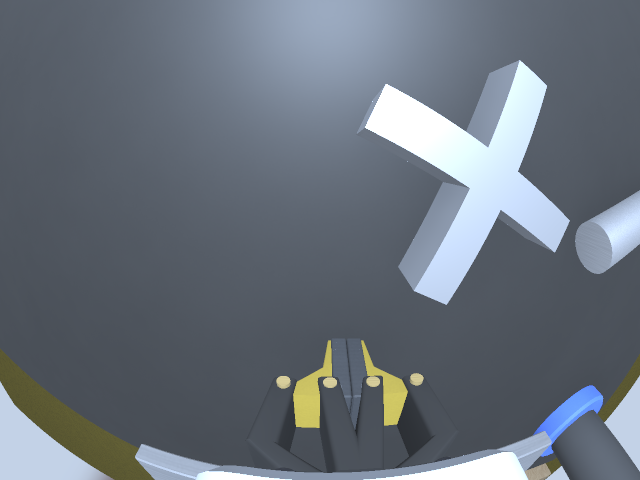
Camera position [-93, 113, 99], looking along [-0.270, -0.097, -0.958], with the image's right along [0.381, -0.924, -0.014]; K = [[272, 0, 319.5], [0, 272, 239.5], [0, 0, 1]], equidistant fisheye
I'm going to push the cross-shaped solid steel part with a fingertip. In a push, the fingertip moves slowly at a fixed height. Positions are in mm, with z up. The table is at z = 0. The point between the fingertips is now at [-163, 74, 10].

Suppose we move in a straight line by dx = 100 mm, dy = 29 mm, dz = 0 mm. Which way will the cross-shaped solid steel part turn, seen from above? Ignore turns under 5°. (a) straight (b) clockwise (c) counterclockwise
b

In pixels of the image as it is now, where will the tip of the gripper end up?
[386, 91]

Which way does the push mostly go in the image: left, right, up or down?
up

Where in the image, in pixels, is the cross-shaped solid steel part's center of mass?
[479, 176]

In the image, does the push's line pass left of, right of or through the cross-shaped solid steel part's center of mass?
Left of it

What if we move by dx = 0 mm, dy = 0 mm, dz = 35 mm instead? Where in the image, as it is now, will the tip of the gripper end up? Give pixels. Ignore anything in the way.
[350, 424]
